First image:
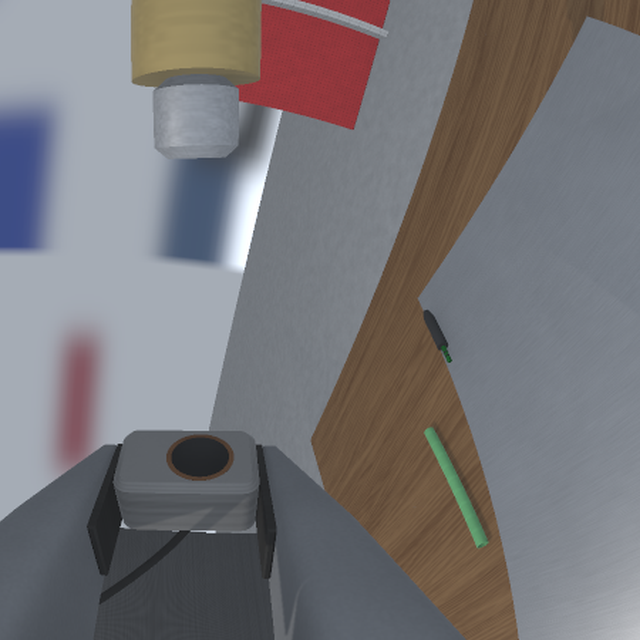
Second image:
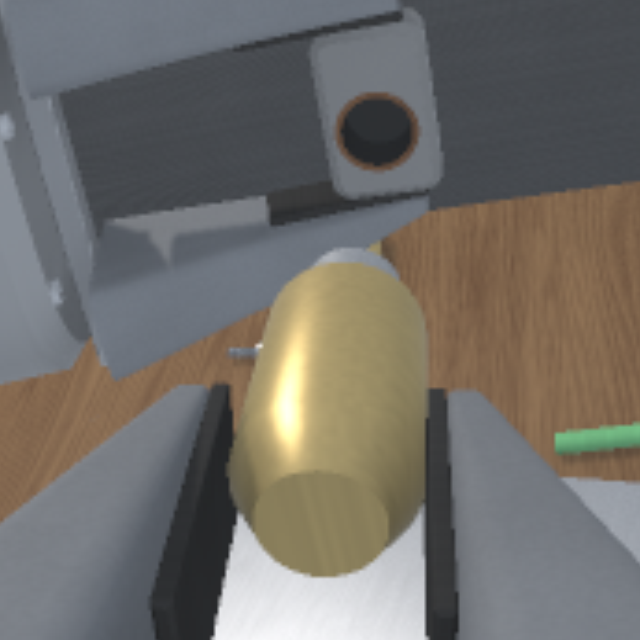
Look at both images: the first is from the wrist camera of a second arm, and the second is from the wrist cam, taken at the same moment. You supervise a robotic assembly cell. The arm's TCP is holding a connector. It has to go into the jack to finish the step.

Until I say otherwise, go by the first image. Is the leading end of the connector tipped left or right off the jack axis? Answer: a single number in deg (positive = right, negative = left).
+1.3

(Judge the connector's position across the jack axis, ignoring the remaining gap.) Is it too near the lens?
Yes

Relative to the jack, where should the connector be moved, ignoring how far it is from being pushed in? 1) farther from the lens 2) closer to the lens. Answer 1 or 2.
1

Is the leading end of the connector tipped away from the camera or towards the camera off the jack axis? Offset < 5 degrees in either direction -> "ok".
ok
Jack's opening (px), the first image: (200, 456)
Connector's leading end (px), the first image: (196, 157)
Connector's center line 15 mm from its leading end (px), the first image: (195, 73)
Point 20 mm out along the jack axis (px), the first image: (198, 387)
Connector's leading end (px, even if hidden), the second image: (353, 286)
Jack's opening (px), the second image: (376, 132)
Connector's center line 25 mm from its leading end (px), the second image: (340, 378)
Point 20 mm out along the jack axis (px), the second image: (373, 167)
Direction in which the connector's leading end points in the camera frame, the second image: [-0.03, -0.47, 0.88]
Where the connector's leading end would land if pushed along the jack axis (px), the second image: (371, 132)
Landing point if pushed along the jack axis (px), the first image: (199, 459)
